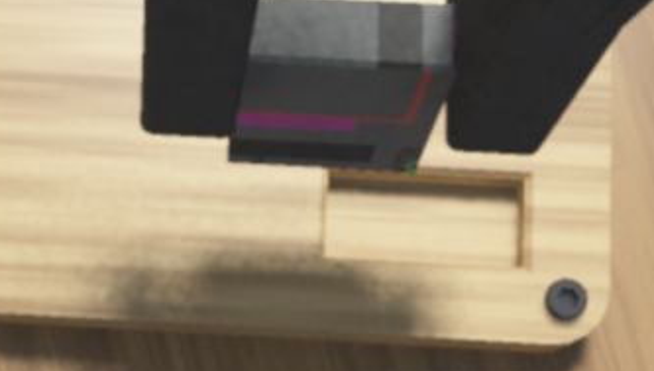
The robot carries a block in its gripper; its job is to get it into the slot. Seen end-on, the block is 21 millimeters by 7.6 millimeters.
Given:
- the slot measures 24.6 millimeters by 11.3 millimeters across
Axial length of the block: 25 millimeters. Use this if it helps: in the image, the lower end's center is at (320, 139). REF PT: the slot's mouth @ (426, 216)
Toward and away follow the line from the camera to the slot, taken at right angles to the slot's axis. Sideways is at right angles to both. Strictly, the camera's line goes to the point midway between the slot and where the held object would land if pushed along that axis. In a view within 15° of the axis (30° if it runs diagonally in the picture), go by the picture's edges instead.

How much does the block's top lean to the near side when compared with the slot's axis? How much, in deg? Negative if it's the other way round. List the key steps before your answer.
Lower end at (320, 139)
20 mm back along its center line: (344, 52)
If it were straight, that would be at (343, 85)
The difference has a component of 30.0 px to the far side
At about 9.57 px/mm, that's 30.0 / 9.57 = 3.1 mm
Its top leans asin(3.1 / 20) = 9° that way, so its lower end points to the near side
=> -9
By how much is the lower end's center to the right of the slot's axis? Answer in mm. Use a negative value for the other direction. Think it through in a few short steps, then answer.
Lower end at (320, 139), slot at (426, 216)
Gap along the axis ≈ 20.2 mm
Pushed straight in, it lands at (302, 183)
Its miss has a component of 123.6 px left
Scale that way ≈ 8.07 px/mm
Offset = 123.6 / 8.07 = 15.3 mm
=> -15.3
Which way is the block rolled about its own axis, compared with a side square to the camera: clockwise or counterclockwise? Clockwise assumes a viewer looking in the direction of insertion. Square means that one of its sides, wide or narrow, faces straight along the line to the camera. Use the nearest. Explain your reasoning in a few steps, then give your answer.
Across its lower end, its midline runs from (232, 134) to (409, 144)
Square to the camera, that would run from (235, 117) to (406, 162)
So it's rolled about 13° counterclockwise
=> Counterclockwise
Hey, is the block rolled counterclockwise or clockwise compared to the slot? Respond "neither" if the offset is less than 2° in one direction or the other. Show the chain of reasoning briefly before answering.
Across its lower end, its midline runs from (232, 134) to (409, 144)
Matched to the slot, that would run from (232, 134) to (409, 144)
So it's rolled about 0°
=> neither
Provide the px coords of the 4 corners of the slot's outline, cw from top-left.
(328, 167), (526, 178), (525, 266), (325, 255)
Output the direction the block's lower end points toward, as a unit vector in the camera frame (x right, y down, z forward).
[0.00, 0.34, 0.94]
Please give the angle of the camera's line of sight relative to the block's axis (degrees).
27
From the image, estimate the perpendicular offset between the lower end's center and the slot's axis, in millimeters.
15.9
